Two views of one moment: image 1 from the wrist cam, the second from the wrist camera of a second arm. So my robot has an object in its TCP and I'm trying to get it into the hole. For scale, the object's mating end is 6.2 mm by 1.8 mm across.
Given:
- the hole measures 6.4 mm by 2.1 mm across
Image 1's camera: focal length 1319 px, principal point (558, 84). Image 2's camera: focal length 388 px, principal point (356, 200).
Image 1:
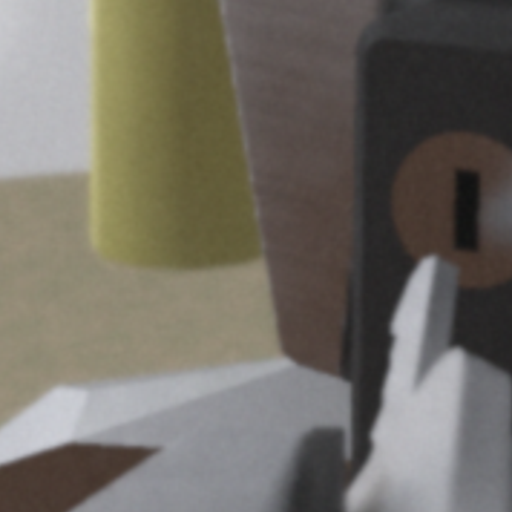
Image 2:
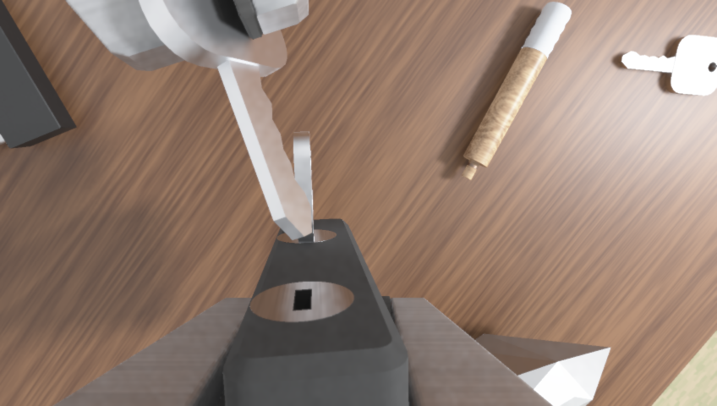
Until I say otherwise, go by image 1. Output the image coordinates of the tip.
(428, 275)
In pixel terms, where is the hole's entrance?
(466, 210)
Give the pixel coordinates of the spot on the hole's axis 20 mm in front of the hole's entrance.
(351, 305)
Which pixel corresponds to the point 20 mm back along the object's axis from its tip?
(398, 446)
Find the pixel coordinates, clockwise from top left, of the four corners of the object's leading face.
(423, 259), (445, 271), (432, 291), (410, 279)
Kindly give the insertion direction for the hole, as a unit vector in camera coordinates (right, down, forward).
[0.29, -0.20, 0.94]
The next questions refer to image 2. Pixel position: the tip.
(302, 236)
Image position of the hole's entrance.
(302, 299)
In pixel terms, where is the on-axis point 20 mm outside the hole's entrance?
(294, 128)
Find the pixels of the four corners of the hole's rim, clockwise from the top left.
(295, 290), (311, 289), (311, 309), (292, 311)
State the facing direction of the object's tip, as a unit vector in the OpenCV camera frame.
[0.34, 0.94, 0.03]
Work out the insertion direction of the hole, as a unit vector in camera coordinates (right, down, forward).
[0.03, 0.99, 0.14]
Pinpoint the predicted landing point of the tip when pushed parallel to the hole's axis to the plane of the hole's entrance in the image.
(304, 291)
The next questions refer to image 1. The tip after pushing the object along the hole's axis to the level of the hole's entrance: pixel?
(463, 244)
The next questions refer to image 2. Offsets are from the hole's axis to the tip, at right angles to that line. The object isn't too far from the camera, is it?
Yes, it is.
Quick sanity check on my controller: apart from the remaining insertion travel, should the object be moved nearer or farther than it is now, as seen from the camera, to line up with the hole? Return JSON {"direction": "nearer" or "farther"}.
{"direction": "nearer"}
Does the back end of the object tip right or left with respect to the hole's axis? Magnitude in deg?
Left, 17°
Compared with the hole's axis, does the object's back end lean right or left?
Left
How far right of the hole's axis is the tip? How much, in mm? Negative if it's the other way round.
0.3
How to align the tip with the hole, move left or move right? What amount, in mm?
Left, 0.3 mm
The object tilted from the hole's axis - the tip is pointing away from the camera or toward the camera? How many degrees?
Toward, 8°
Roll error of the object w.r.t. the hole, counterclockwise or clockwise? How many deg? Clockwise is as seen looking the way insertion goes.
Clockwise, 30°
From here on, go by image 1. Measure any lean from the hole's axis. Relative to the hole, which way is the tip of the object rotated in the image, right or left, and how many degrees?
Left, 17 degrees
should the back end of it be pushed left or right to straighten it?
left
